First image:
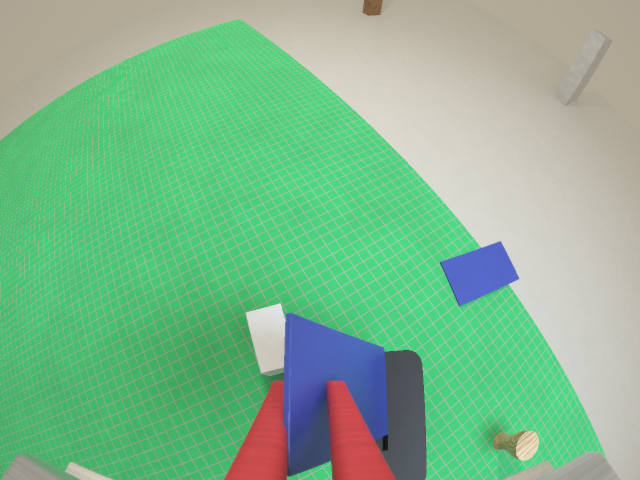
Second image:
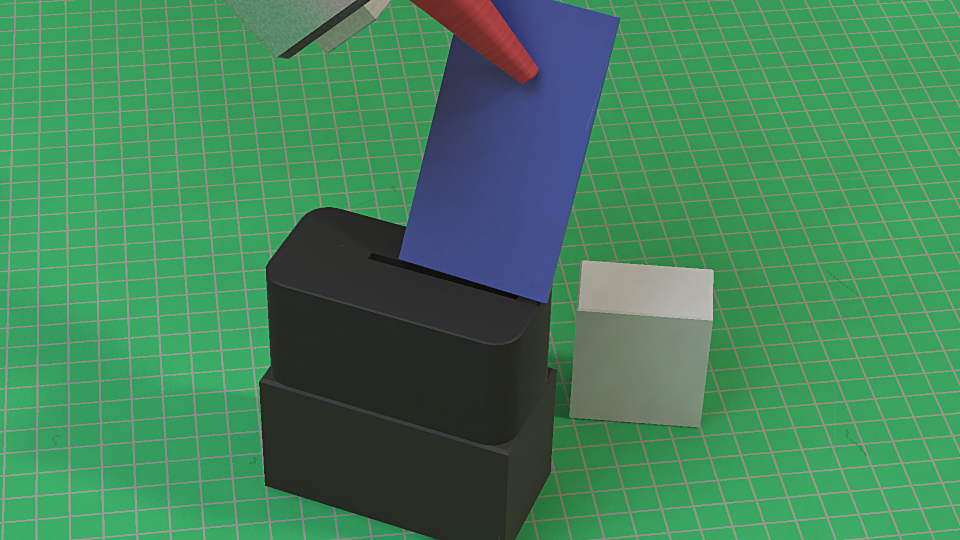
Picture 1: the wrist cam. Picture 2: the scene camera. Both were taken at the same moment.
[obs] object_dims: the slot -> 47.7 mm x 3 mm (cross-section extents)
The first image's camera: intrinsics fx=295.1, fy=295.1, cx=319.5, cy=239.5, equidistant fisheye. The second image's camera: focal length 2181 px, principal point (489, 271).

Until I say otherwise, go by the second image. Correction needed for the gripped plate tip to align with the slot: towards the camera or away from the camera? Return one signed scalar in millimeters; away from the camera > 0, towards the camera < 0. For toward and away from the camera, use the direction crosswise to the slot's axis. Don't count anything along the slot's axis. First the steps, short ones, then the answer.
The second image: tip at (472, 281), slot at (443, 275)
The first image: tip at (384, 390), slot at (384, 408)
Let g be the gap along the axis, d the offset away from the second image's camera, and s the offset to the right in the second image
s ≈ 8.7 mm
In the second image it looks -1.4 mm out along the axis: 0.77 g + 0.64 d - 0.01 s = -1.4
In the first image it looks -2.8 mm out along the axis: 0.26 g - 0.71 d - 0.65 s = -2.8
Solving: g = 1.3 mm, d = -3.6 mm
=> +3.6
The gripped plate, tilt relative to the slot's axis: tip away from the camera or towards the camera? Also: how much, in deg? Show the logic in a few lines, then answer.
If it were straight, the gripped plate would be seen about 50° from end-on
It's seen about 80° from end-on
Its back end leans 80 - 50 = 30° away from the camera, so its tip points towards the camera
=> Towards, 30°
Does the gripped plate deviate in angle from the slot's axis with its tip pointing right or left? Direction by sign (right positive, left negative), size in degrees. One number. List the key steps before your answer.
Tip at (472, 281)
50 mm back along its center line: (513, 117)
If it were straight, that would be at (476, 144)
The difference has a component of 38.0 px right
At about 3.5 px/mm, that's 38.0 / 3.5 = 10.9 mm
Its back end leans asin(10.9 / 50) = 13° that way, so its tip points left
=> -13
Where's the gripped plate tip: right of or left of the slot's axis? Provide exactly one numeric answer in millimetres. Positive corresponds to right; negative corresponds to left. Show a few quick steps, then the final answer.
Tip at (472, 281), slot at (443, 275)
Gap along the axis ≈ 1.2 mm
Pushed straight in, it lands at (472, 284)
Its miss has a component of 29.3 px right
Scale that way ≈ 3.38 px/mm
Offset = 29.3 / 3.38 = 8.7 mm
=> +8.7
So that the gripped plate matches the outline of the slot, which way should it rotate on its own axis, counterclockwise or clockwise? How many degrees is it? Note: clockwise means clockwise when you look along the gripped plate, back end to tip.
0°
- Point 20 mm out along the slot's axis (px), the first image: (394, 410)
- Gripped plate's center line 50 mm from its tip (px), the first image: (343, 393)
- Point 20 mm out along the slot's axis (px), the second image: (444, 223)
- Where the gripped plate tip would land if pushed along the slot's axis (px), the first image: (383, 390)
